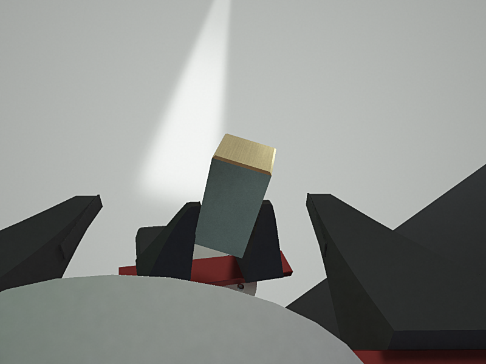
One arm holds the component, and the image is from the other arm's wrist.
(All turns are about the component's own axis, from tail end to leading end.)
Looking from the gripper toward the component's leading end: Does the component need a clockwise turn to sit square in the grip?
yes
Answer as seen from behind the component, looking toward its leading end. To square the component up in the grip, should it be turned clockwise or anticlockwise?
clockwise
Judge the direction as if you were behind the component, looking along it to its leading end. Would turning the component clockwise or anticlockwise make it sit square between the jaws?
clockwise
